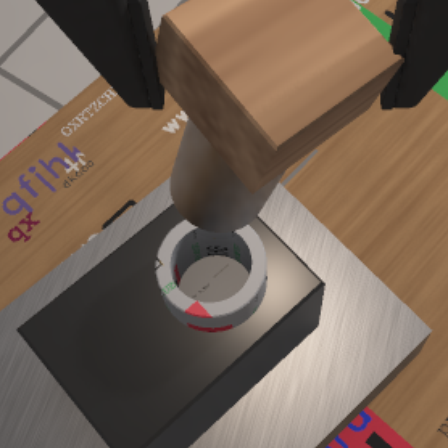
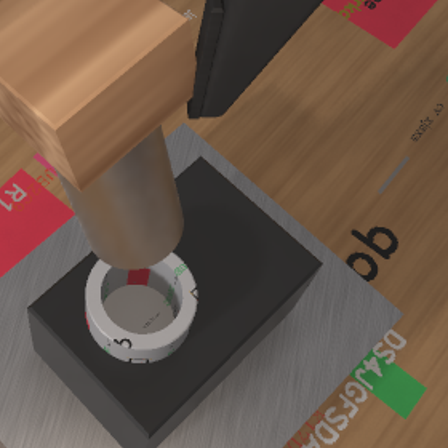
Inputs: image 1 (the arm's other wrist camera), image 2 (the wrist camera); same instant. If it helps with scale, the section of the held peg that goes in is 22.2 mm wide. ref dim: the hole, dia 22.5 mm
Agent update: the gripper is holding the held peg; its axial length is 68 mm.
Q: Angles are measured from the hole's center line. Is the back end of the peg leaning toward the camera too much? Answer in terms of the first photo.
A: Yes
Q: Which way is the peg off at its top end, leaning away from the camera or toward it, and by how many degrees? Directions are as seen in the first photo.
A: Toward the camera, 6.7°
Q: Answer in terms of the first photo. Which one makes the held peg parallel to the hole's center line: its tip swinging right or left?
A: right
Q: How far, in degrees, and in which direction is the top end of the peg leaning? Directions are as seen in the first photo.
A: 11.3° to the right
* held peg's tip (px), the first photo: [218, 186]
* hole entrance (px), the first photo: [211, 263]
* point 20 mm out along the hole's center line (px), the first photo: [206, 235]
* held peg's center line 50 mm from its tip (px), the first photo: [263, 87]
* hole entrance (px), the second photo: [141, 293]
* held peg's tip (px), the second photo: [134, 224]
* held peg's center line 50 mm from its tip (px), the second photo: [88, 92]
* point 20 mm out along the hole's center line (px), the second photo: [146, 267]
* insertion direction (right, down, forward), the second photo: [0.00, 0.50, 0.86]
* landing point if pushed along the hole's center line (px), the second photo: [124, 295]
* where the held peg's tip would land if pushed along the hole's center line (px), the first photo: [228, 260]
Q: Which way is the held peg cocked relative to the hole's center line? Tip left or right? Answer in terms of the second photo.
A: right
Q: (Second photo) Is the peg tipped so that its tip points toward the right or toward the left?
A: Its tip points toward the right.
